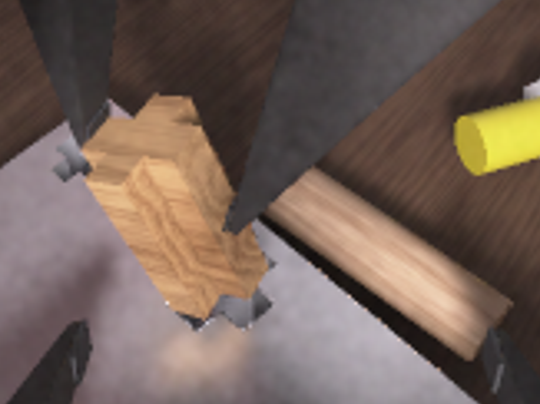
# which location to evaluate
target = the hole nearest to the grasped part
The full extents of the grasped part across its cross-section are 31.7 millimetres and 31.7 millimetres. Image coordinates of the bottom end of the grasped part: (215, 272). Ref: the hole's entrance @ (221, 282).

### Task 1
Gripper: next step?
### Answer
Tilt the grasped part's top 15° right and 12° towards the camera, pivoting on its bottom. Twist it 18° clockwise, as seen from its top. Shift the grasped part 1.5 mm right and 0.7 mm away from the camera. Then slide it straight in.
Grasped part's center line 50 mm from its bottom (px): (145, 151)
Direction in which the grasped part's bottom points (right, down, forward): [0.27, 0.59, 0.77]
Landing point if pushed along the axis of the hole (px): (217, 285)
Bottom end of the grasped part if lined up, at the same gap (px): (219, 270)
